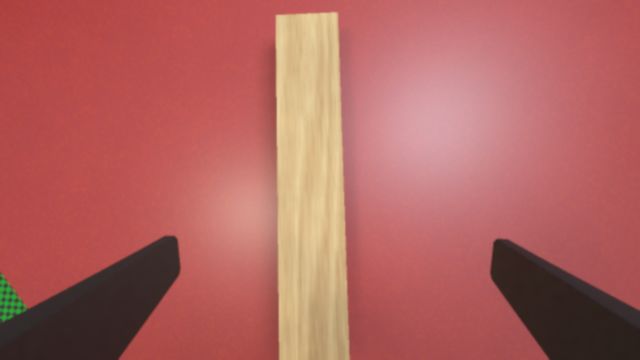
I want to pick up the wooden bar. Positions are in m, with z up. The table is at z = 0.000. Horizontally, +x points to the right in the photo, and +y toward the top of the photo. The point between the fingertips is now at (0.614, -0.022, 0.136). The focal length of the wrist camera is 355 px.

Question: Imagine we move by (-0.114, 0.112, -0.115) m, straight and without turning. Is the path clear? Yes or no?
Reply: Yes

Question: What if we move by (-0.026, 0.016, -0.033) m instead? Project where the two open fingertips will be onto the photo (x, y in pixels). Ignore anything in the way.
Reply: (155, 211) and (393, 213)

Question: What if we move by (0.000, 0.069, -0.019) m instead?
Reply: (207, 81) and (460, 80)
